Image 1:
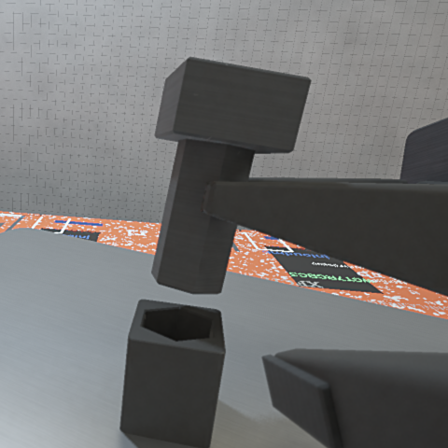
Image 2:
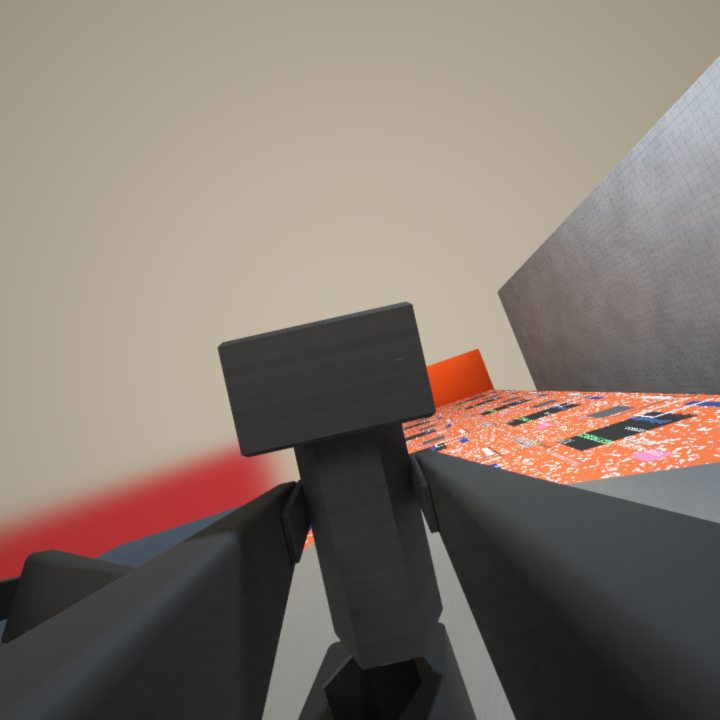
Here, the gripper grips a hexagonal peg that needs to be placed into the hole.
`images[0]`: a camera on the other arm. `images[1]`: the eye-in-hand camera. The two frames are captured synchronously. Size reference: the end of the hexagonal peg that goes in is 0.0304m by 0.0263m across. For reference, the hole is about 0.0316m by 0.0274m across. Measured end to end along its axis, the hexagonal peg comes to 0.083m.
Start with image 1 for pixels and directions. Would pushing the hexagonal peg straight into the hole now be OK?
Not yet. Swing the hexagonal peg's top 5° to the left and 8° nearer to the camera, pivoting on its tip. Roll it 12° clockwise, as seen from its top. Move the hexagonal peg 0.7 mm to the left and 9.4 mm nearer to the camera. Then slide it straight in.
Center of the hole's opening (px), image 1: (177, 322)
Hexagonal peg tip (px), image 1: (184, 284)
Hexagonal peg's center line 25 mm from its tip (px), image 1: (197, 225)
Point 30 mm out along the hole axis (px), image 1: (186, 252)
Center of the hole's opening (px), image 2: (374, 677)
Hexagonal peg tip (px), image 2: (389, 624)
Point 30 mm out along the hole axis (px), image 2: (340, 568)
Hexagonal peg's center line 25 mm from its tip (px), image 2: (369, 535)
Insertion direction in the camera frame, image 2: [0.32, 0.94, -0.12]
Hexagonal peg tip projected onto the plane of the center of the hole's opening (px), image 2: (406, 674)
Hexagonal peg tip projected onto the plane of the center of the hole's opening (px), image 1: (180, 313)
